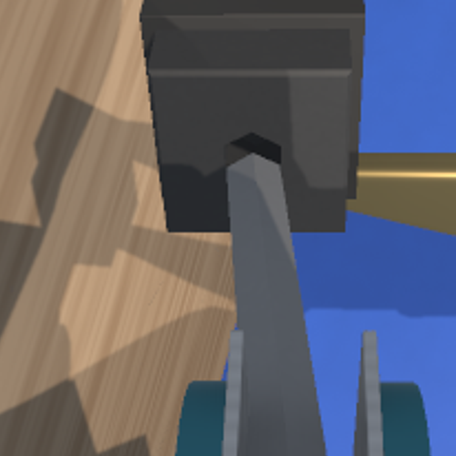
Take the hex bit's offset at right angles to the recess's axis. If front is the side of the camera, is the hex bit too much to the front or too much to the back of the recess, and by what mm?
Too much to the front, 1 mm.
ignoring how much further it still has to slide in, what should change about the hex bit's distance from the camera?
make it farther
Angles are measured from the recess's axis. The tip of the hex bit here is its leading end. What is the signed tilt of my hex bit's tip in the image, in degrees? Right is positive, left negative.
-5.1°
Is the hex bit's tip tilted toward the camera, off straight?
No.
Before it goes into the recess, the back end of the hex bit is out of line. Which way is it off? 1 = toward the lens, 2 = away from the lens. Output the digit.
1
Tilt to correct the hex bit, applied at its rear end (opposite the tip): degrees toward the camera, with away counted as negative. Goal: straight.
-8.5°
